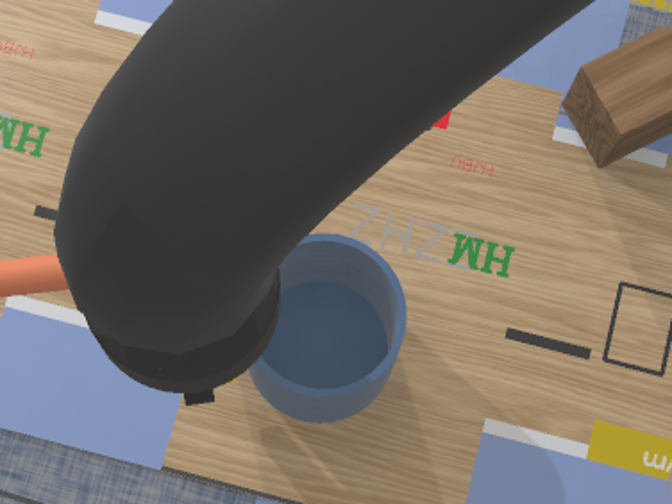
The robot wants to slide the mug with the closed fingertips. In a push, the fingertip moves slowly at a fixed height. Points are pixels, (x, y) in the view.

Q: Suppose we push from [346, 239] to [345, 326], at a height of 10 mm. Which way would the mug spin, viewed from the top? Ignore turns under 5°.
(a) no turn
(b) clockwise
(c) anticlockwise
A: b
